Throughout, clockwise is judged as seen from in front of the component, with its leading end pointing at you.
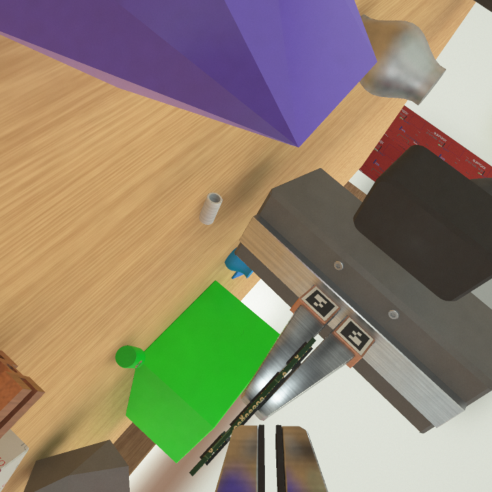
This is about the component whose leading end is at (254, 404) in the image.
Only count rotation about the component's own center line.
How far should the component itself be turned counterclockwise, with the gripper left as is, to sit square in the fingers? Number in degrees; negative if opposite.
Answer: -1.1
